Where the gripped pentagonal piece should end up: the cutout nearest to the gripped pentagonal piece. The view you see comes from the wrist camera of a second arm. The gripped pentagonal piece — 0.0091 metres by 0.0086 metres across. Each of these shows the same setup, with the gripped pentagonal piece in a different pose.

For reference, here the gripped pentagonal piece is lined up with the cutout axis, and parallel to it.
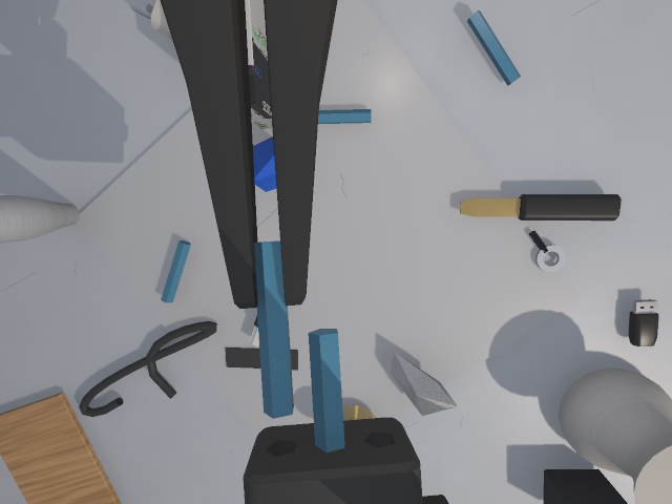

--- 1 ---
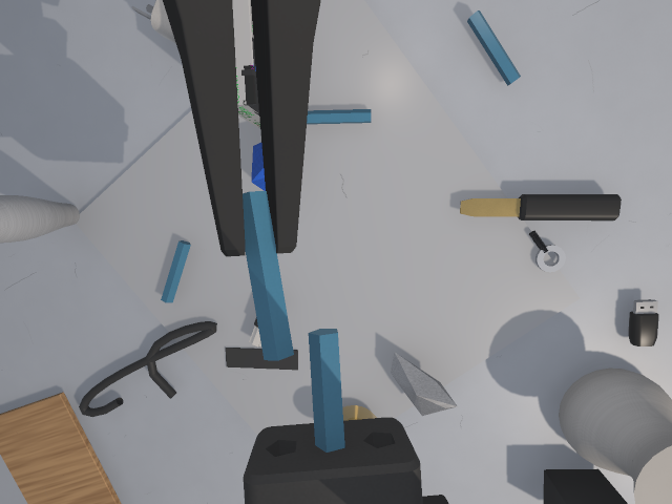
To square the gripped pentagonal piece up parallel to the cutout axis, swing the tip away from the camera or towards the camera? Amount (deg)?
0°

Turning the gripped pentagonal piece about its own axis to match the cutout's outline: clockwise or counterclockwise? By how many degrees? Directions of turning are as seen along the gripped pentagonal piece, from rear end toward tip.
20° clockwise

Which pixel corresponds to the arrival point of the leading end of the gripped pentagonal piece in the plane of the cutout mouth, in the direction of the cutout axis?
[284, 439]

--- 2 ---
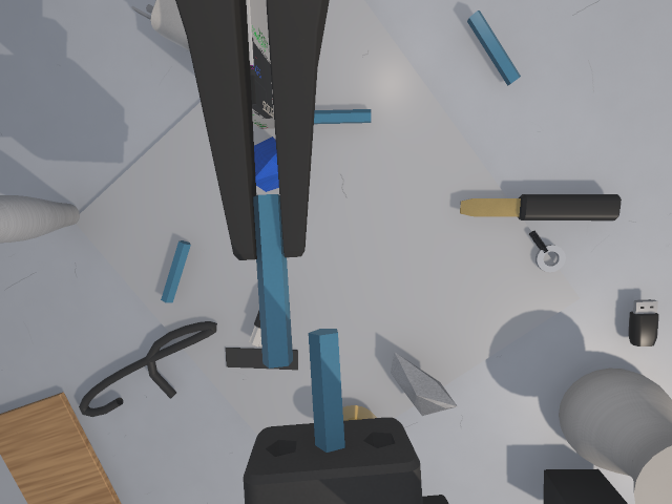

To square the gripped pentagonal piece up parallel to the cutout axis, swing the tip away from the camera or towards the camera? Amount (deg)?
0°

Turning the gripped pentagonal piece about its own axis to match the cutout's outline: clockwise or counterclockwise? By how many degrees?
9° counterclockwise

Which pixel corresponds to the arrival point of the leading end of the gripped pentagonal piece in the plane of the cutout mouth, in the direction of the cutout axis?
[283, 443]

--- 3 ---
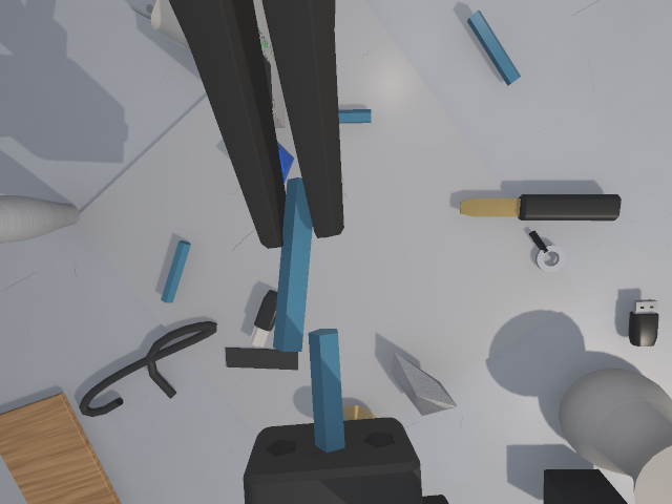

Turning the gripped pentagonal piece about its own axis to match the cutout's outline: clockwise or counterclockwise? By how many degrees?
2° clockwise

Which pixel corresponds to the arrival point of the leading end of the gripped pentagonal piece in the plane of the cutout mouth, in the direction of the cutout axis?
[295, 443]

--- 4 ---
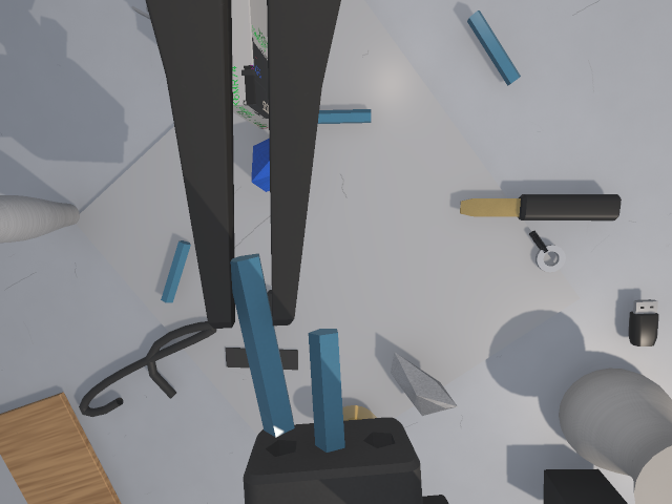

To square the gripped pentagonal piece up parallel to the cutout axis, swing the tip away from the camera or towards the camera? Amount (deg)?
9° towards

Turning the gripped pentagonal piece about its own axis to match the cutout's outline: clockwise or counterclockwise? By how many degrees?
7° clockwise

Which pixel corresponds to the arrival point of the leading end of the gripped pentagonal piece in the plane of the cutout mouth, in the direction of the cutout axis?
[282, 452]

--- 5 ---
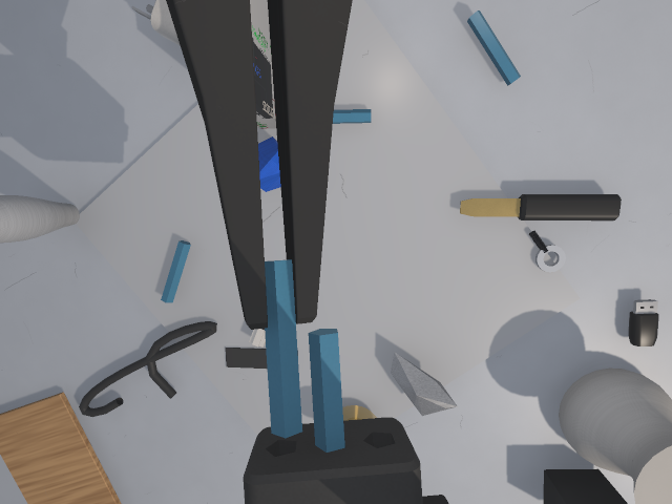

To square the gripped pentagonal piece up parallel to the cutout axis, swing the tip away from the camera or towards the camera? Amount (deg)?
0°

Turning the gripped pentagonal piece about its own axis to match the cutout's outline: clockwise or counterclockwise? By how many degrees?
15° clockwise

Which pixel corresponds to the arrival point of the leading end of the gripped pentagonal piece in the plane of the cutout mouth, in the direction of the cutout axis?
[288, 447]

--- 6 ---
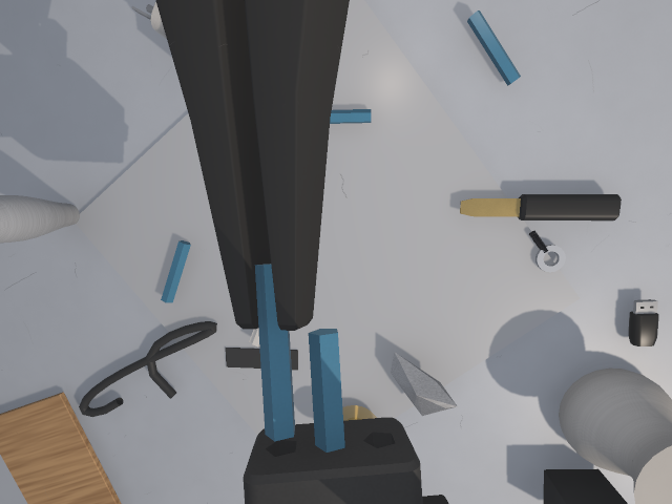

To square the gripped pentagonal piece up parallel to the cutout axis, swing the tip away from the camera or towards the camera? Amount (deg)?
0°

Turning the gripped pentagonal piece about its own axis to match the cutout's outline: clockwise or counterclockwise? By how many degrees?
0°

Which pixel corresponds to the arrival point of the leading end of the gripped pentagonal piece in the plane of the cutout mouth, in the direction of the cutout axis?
[282, 447]
